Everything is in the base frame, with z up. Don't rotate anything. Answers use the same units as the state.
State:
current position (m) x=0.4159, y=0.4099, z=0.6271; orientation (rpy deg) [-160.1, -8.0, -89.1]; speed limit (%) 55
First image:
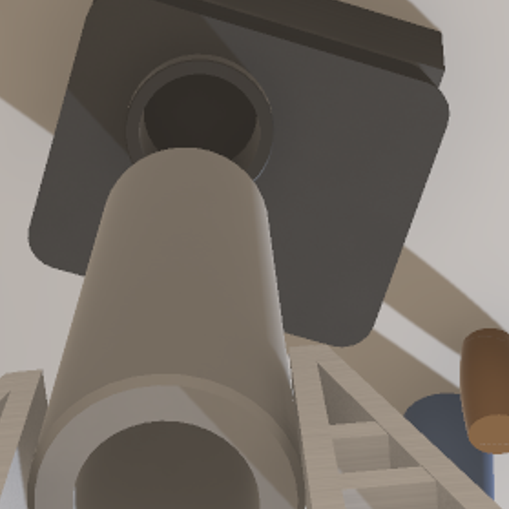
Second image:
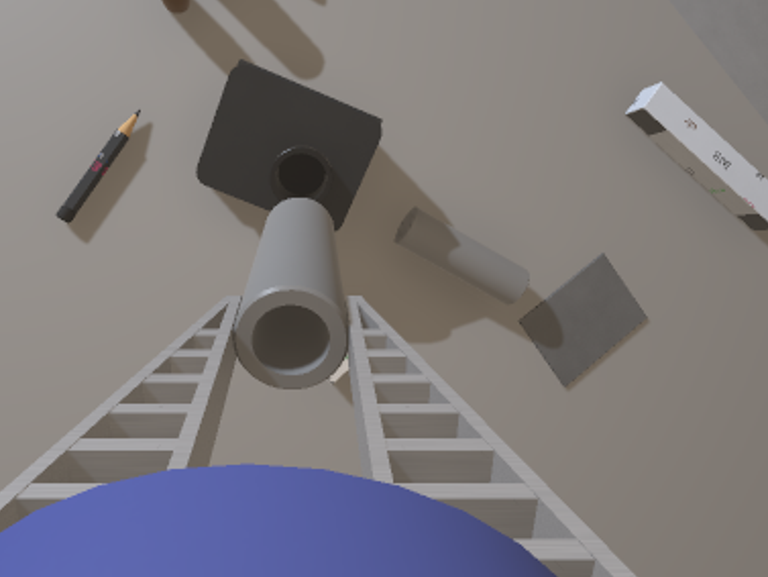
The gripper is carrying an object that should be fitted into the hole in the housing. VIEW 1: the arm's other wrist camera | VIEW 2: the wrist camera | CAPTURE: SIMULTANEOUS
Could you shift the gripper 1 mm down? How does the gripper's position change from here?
x=0.0000, y=0.0000, z=-0.0010
